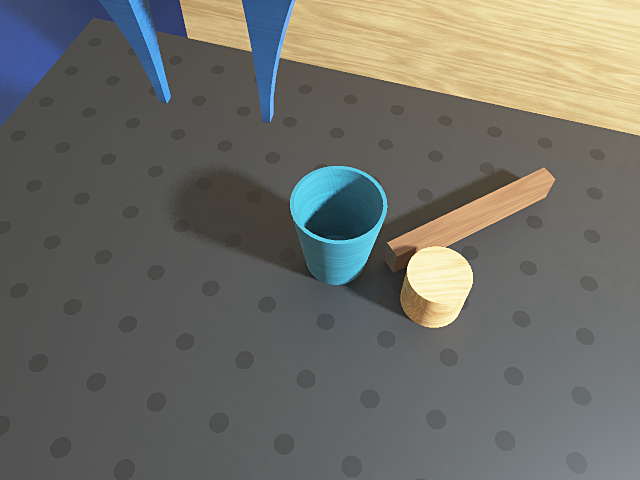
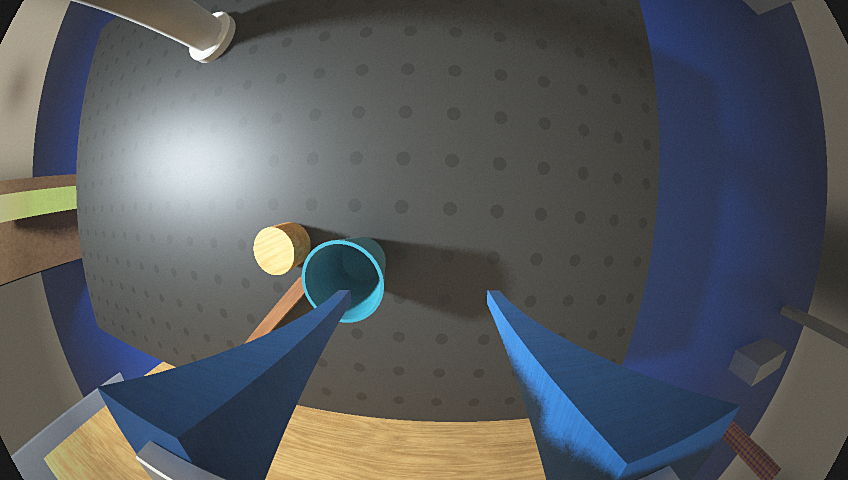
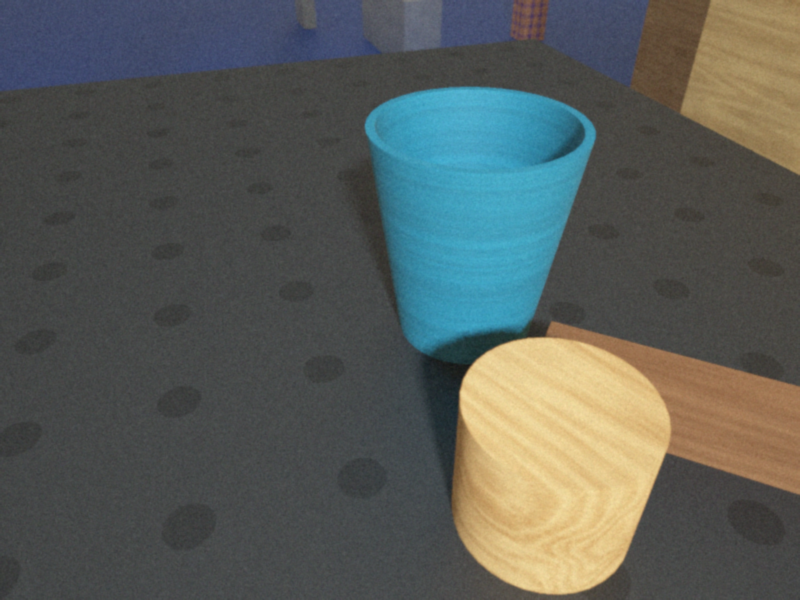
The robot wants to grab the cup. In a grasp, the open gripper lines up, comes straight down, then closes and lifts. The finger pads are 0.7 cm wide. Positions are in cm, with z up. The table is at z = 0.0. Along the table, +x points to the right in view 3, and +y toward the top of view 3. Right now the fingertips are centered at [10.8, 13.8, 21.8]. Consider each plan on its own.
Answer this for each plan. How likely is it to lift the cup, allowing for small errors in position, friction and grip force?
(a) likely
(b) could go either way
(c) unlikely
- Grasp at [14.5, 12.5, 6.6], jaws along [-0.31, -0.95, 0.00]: c
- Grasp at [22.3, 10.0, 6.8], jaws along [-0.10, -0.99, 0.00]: c
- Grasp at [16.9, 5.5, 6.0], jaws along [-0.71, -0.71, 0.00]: a
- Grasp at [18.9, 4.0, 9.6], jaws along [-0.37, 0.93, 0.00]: c
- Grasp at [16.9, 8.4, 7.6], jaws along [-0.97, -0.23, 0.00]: c
